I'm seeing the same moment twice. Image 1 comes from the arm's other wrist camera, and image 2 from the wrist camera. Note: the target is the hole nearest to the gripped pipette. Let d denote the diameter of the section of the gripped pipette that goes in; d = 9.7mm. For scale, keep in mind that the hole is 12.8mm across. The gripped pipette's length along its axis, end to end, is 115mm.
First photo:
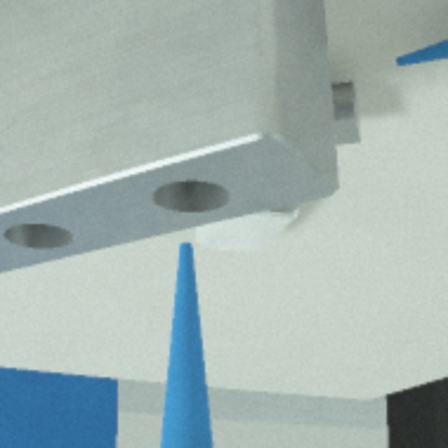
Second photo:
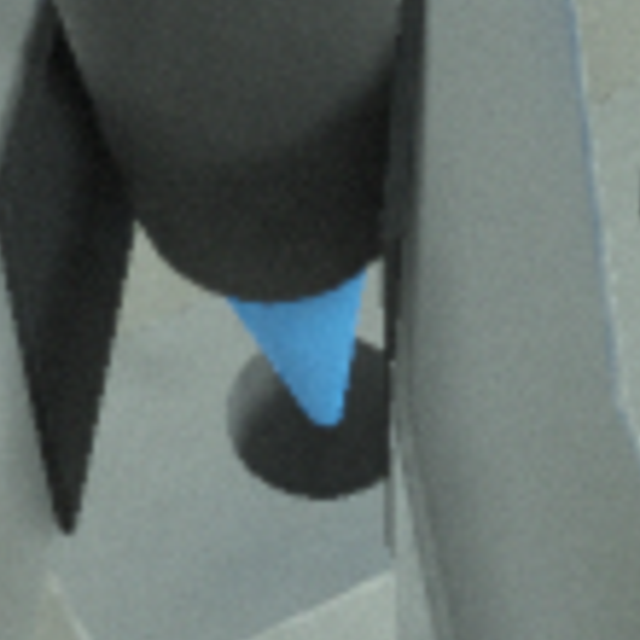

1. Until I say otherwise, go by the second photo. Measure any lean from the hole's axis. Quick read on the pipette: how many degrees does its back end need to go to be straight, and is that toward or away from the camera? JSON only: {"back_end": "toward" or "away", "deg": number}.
{"back_end": "away", "deg": 4}

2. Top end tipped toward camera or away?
toward

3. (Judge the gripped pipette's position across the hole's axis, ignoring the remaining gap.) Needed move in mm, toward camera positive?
-2.9 mm

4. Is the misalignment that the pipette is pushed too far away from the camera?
No
